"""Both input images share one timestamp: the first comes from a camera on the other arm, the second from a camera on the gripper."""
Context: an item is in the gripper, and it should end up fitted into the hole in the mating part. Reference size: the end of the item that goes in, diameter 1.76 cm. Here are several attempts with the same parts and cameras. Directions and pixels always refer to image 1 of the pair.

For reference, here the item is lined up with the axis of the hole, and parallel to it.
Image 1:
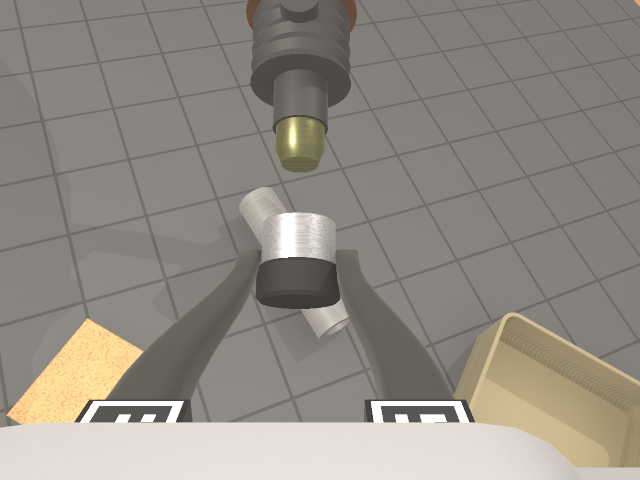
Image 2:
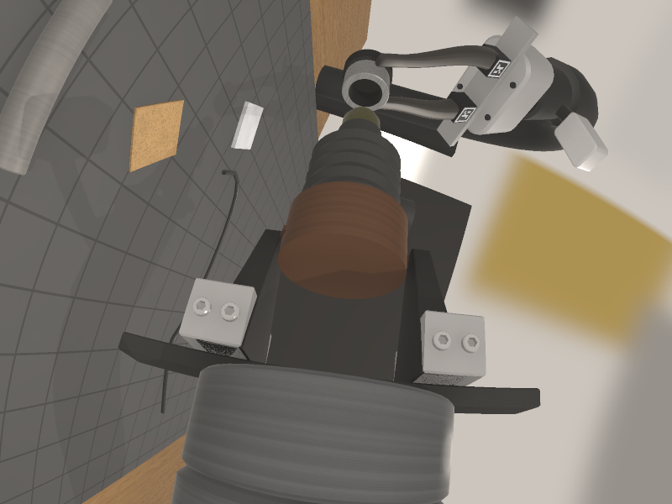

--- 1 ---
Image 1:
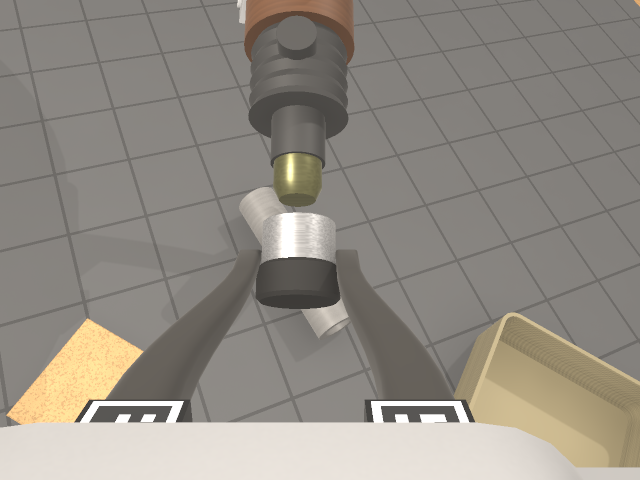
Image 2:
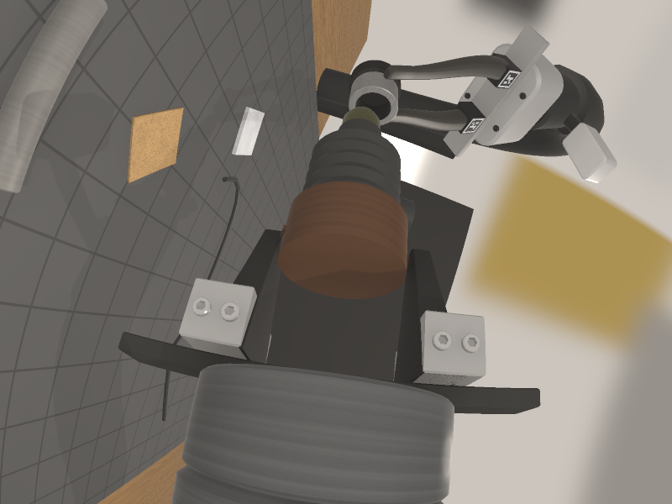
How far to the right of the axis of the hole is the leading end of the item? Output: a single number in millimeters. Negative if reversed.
-1
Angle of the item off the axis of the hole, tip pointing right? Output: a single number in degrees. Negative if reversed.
0
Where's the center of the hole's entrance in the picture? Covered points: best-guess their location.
[299, 224]
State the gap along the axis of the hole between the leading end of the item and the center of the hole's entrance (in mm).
11

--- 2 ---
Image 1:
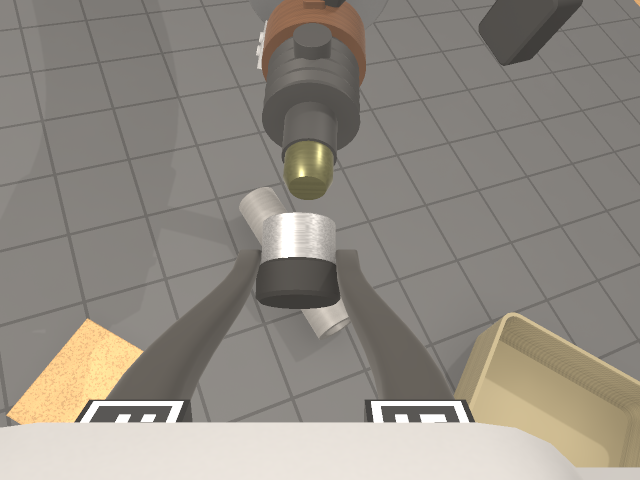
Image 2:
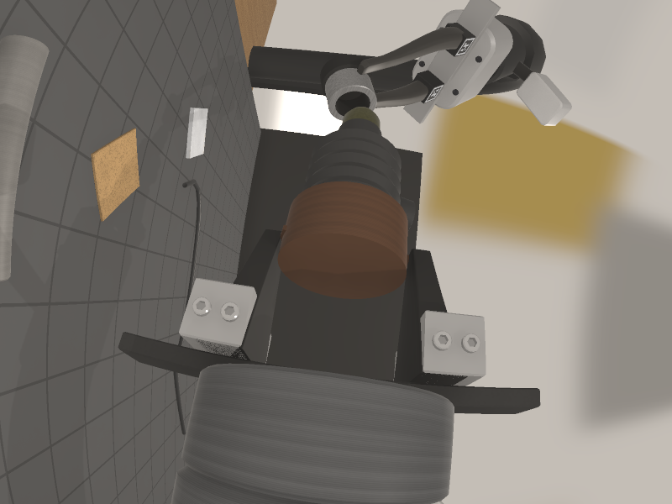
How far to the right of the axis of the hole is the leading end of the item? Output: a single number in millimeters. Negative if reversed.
3
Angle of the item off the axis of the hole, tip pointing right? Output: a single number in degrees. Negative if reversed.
-2
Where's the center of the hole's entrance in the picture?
[299, 224]
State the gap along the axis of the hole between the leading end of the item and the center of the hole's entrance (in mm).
12

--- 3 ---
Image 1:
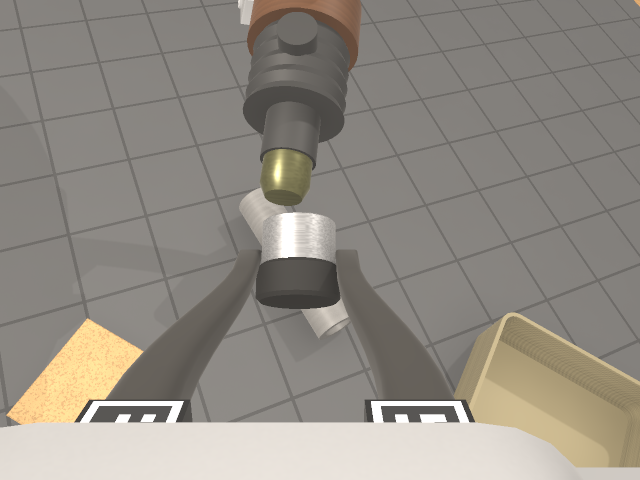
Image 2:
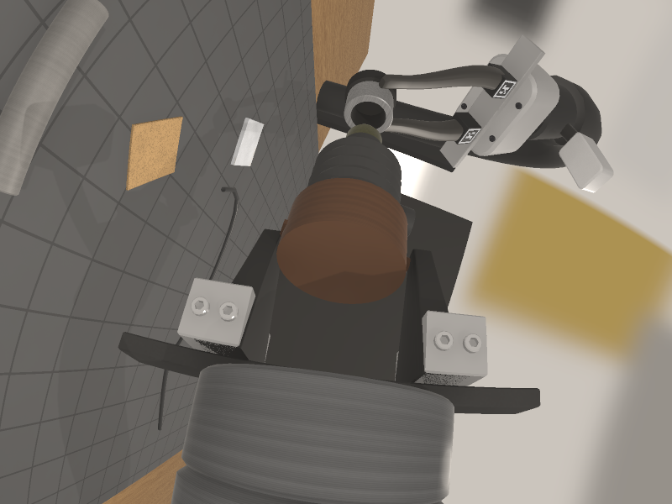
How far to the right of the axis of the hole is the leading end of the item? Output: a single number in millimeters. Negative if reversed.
-6
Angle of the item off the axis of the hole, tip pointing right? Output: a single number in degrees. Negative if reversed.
-6
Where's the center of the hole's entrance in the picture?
[299, 224]
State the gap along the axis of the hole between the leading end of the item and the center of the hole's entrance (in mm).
9
